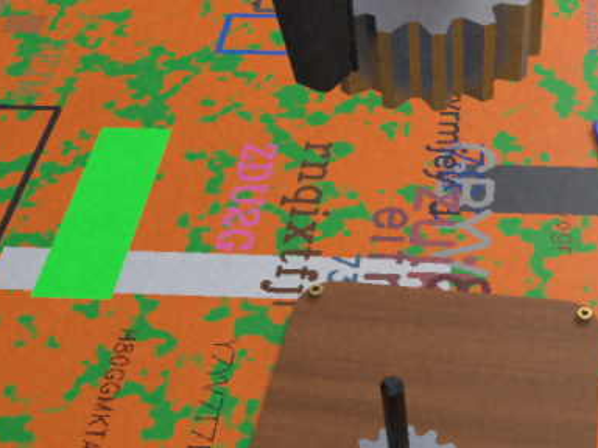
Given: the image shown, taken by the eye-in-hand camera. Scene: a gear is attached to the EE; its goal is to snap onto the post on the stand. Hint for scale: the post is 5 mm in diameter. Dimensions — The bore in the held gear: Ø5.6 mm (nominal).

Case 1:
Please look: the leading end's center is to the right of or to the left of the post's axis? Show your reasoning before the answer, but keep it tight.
Leading end at [425, 39], post at [391, 382]
Gap along the axis ≈ 86.0 mm
Pushed straight on, it lands at [442, 402]
Its miss has a component of 49.0 px right
Scale that way ≈ 4.8 px/mm
Offset = 49.0 / 4.8 = 10.2 mm
So: Right

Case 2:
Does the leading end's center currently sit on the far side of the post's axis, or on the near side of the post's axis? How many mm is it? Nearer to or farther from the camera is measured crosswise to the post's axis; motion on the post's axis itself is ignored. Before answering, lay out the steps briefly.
Leading end at [425, 39], post at [391, 382]
Gap along the axis ≈ 86.0 mm
Pushed straight on, it lands at [442, 402]
Its miss has a component of 24.4 px to the near side
Scale that way ≈ 3.87 px/mm
Offset = 24.4 / 3.87 = 6.3 mm
So: Near side, 6.3 mm

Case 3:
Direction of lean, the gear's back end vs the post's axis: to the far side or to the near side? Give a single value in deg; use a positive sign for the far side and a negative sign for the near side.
1

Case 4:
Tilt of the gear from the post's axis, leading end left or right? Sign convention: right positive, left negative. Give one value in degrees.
-1
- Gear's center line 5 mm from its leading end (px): [424, 6]
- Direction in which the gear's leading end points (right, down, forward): [0.00, 0.61, 0.79]
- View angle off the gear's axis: 57°
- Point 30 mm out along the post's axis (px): [380, 285]
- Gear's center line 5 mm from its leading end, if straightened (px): [424, 6]
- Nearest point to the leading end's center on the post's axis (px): [350, 17]
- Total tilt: 1°
